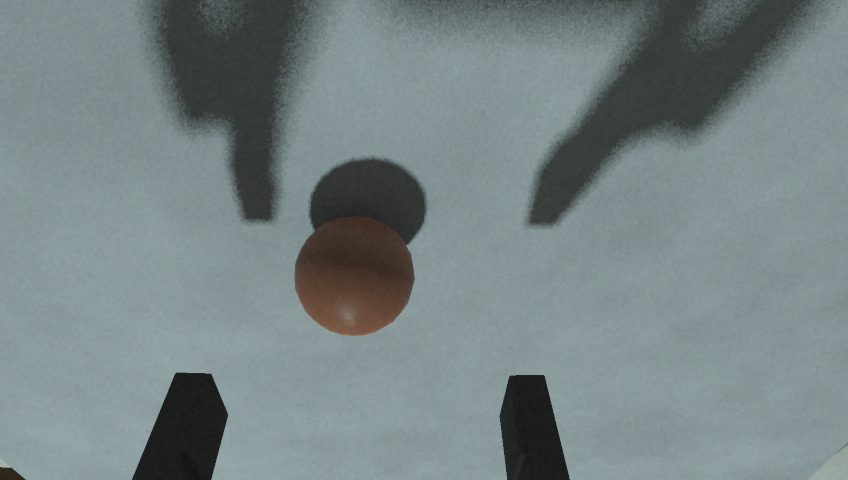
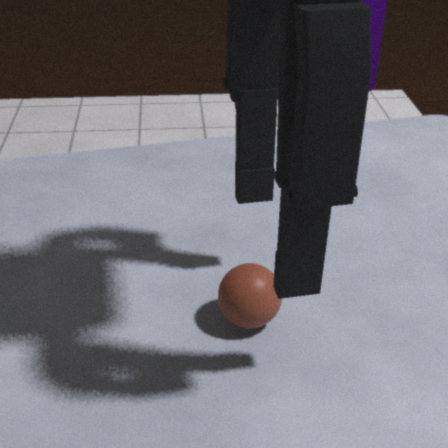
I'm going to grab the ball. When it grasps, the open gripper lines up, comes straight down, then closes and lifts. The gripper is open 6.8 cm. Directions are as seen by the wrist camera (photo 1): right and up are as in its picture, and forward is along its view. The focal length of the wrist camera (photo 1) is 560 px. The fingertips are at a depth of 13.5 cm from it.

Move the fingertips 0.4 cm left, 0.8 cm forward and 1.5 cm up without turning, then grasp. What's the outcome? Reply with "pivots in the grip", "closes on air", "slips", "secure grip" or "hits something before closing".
slips

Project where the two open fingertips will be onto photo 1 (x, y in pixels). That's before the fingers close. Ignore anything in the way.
(216, 328) and (482, 330)

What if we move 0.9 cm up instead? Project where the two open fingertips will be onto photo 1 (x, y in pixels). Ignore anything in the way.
(220, 357) and (503, 359)

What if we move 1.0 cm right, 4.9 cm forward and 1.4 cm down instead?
(306, 395) and (513, 396)

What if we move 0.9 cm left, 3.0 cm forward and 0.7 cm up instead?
(226, 342) and (458, 344)
